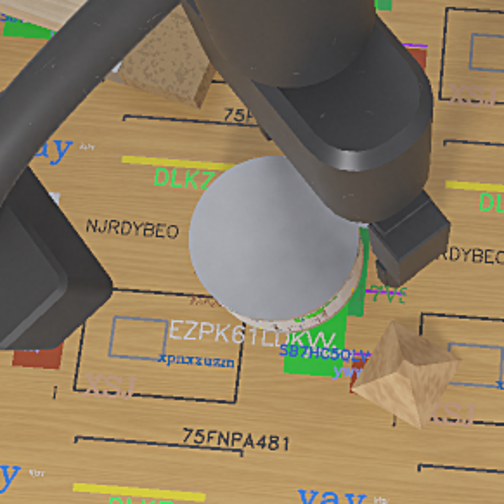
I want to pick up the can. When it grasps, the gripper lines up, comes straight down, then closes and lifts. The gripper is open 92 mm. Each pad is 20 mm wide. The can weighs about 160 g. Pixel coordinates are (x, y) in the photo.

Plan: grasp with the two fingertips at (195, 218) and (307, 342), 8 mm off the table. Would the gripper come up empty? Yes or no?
No
